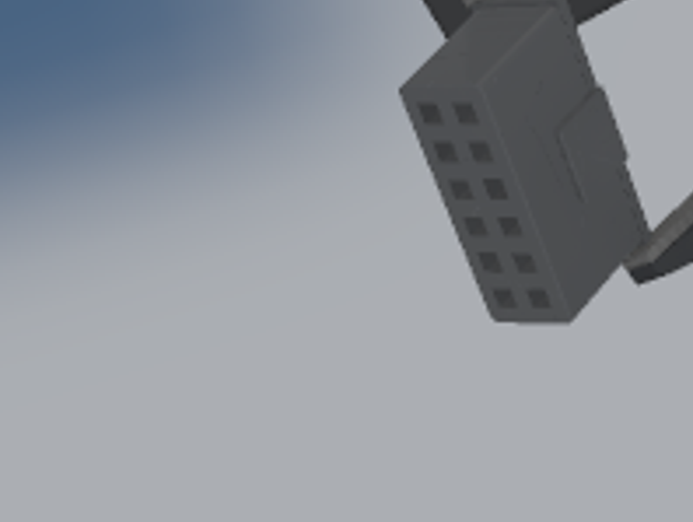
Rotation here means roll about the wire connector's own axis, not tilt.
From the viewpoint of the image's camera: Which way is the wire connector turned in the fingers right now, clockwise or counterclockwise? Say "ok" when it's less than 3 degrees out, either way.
Clockwise

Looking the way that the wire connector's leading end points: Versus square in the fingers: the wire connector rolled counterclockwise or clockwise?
Counterclockwise
